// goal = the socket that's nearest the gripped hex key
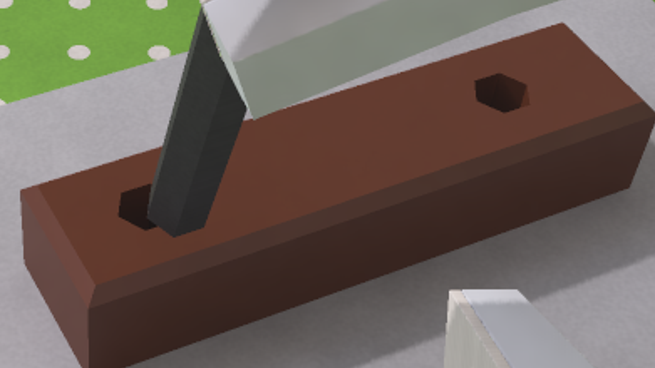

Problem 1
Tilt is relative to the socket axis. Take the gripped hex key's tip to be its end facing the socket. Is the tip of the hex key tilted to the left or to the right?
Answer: The tip is tilted to the left.
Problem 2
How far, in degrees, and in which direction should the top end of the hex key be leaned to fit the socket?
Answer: 7° to the left
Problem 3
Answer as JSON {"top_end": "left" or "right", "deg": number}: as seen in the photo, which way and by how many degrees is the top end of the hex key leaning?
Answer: {"top_end": "right", "deg": 7}
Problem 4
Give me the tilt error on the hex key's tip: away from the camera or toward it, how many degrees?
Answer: Away from the camera, 16°
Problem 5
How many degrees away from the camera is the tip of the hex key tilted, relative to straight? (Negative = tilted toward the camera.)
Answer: 16°
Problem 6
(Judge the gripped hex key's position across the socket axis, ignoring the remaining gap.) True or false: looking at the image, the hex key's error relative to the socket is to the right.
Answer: True
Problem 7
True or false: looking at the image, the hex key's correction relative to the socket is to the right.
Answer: False
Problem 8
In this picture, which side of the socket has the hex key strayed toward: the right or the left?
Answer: It has strayed toward the right.
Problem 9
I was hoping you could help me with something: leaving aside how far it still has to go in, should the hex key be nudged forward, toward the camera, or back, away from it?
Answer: back
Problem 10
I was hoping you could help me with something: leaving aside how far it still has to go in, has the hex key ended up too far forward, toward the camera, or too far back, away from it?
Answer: forward
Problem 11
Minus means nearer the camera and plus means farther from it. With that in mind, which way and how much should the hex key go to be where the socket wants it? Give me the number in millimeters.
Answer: +8 mm
